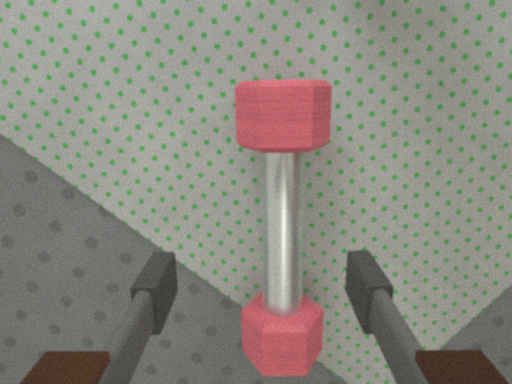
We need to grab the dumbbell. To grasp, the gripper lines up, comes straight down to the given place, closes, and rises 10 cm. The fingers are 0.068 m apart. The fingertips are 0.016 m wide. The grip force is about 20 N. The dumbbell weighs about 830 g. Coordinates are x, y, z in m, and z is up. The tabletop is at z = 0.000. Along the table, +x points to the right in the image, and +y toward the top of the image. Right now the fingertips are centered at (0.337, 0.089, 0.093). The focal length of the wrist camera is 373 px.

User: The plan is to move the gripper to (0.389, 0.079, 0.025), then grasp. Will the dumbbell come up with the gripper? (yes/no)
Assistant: no

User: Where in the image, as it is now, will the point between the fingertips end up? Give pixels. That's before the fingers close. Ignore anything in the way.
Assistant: (348, 232)

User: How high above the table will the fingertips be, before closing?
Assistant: 0.025 m
